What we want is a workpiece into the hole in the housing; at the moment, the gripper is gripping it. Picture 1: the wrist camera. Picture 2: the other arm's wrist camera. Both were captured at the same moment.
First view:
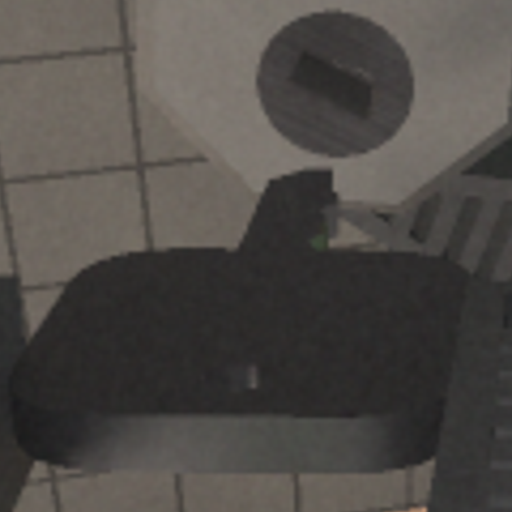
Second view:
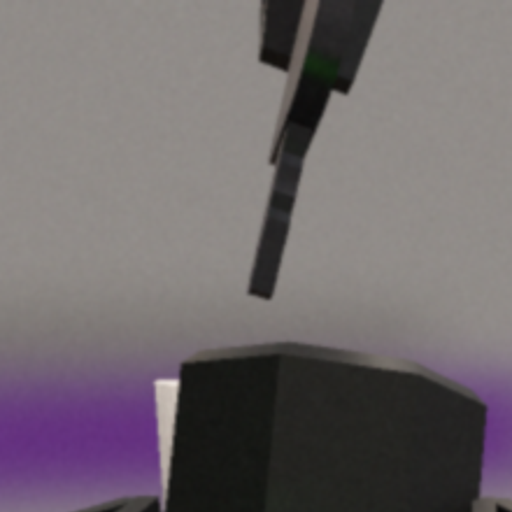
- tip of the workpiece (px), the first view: (319, 184)
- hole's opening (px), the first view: (335, 85)
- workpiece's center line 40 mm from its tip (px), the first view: (244, 387)
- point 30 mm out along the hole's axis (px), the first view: (308, 246)
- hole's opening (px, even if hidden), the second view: (297, 377)
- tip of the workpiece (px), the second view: (260, 294)
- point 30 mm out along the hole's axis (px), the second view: (321, 129)
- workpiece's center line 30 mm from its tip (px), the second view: (313, 62)
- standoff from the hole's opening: 9.1 mm
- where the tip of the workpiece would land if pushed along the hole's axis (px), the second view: (252, 371)
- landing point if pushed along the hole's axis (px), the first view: (327, 139)
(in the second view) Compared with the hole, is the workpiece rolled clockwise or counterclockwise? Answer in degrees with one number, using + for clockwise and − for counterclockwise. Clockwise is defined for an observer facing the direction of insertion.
-28
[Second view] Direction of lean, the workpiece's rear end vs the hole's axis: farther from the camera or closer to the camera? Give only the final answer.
farther
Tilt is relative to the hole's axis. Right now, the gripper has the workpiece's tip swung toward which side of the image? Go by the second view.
Left
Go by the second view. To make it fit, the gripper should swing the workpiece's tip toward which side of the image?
Right
